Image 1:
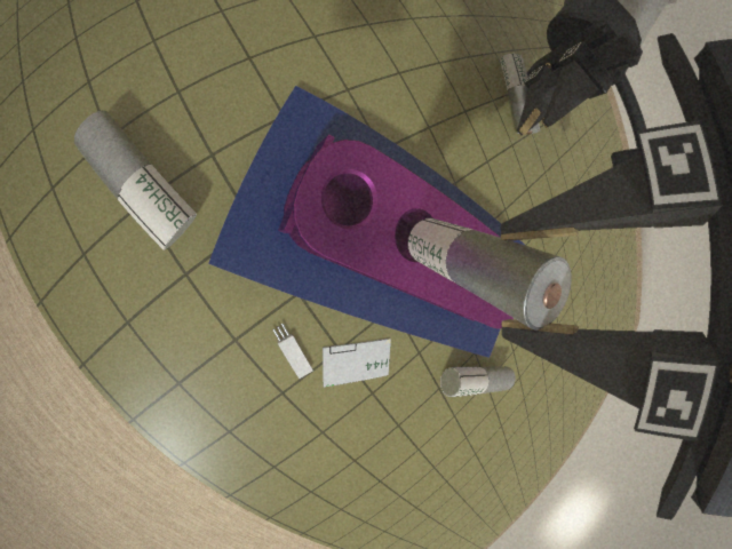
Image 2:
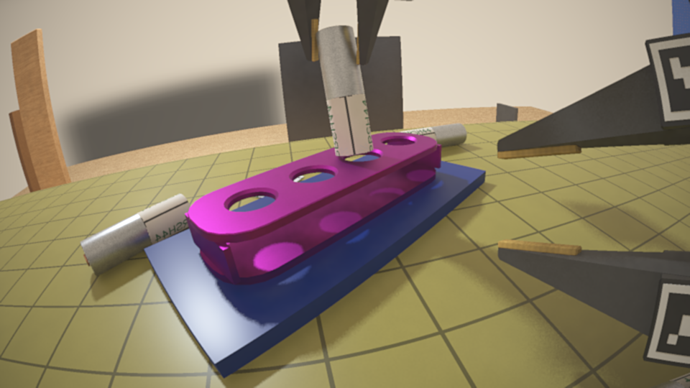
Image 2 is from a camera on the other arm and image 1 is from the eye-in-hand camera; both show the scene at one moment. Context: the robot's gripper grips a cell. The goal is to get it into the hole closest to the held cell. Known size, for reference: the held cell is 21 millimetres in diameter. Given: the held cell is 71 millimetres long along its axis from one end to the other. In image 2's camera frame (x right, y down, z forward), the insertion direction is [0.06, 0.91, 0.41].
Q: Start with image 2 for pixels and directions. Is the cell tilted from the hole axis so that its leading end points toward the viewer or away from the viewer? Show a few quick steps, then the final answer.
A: If it were straight, the cell would be seen about 73° from end-on
It's seen about 84° from end-on
Its back end leans 84 - 73 = 11° away from the viewer, so its leading end points toward the viewer
So: toward
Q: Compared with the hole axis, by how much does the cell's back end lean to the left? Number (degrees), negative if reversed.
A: 6
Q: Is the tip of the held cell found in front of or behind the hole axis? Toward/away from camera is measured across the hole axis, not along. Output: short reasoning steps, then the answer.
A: Image 2: leading end at [354, 152], hole at [361, 154]
Image 1: leading end at [428, 241], hole at [417, 235]
Let g be the gap along the axis, d the offset away from image 2's camera, and s the offset to the right in image 2
s ≈ -3.9 mm
In image 2 it looks 1.0 mm out along the axis: 0.95 g + 0.3 d = 1.0
In image 1 it looks 5.2 mm out along the axis: 0.59 g - 0.76 d - 0.28 s = 5.2
Solving: g = 2.2 mm, d = -3.7 mm
So: in front
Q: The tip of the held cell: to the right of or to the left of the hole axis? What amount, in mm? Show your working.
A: Leading end at [354, 152], hole at [361, 154]
Gap along the axis ≈ 2.2 mm
Pushed straight in, it lands at [355, 156]
Its miss has a component of 7.0 px to the left
Scale that way ≈ 1.78 px/mm
Offset = 7.0 / 1.78 = 3.9 mm
So: 3.9 mm left
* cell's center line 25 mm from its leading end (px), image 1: [459, 254]
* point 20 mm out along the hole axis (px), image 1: [446, 236]
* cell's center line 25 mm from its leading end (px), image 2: [347, 108]
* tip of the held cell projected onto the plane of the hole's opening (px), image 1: [425, 240]
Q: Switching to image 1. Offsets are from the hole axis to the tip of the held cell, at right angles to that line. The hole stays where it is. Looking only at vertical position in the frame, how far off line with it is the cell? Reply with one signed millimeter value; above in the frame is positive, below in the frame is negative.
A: -2.4 mm
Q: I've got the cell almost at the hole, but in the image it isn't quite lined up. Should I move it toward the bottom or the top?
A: top
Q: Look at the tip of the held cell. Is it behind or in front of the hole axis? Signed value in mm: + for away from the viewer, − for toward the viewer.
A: 4.8
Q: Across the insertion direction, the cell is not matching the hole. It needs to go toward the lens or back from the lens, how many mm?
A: Toward the lens, 4.8 mm.
